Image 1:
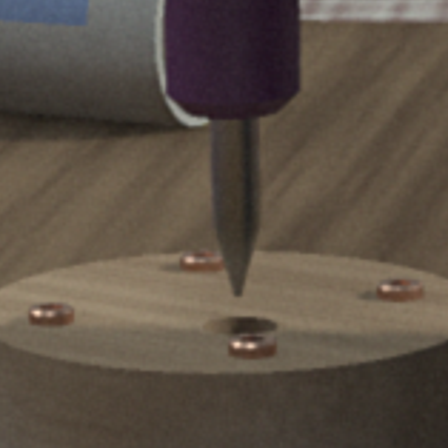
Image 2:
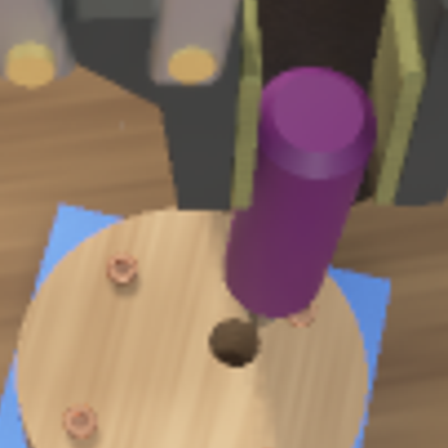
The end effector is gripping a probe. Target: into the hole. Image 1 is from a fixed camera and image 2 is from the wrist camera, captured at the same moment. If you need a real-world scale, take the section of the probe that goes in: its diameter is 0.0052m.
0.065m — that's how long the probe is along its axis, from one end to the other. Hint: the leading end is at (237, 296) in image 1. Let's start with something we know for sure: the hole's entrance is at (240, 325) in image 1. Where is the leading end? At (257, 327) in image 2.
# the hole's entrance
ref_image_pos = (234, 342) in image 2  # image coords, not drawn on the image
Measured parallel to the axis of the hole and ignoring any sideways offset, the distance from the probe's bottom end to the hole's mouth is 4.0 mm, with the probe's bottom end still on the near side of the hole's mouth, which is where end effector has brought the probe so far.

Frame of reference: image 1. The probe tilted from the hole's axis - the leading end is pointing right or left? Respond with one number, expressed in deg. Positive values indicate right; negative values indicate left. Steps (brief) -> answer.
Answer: Leading end at (237, 296)
20 mm back along its center line: (234, 109)
If it were straight, that would be at (237, 109)
The difference has a component of 3.5 px left
At about 9.72 px/mm, that's 3.5 / 9.72 = 0.4 mm
Its back end leans asin(0.4 / 20) = 1° that way, so its leading end points right
=> 1

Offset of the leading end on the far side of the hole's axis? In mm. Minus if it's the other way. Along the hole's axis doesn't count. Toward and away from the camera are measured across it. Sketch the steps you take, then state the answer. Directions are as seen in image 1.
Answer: Image 1: leading end at (237, 296), hole at (240, 325)
Image 2: leading end at (257, 327), hole at (234, 342)
Let g be the gap along the axis, d the offset away from image 1's camera, and s the offset to the right in image 1
s ≈ -0.3 mm
In image 1 it looks 3.1 mm out along the axis: 0.97 g + 0.25 d = 3.1
In image 2 it looks 2.8 mm across the axis (right is positive): -0.82 d - 0.57 s = 2.8
Solving: g = 4.0 mm, d = -3.2 mm
=> -3.2

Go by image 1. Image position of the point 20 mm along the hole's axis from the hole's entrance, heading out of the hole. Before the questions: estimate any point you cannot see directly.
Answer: (240, 141)

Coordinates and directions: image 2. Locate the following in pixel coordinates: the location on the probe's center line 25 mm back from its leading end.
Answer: (276, 260)

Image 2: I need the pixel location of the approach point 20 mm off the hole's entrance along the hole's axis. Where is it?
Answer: (247, 289)

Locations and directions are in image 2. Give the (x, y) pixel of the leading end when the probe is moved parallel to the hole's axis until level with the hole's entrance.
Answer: (254, 337)

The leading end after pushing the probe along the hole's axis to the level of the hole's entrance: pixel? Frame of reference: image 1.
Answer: (237, 333)
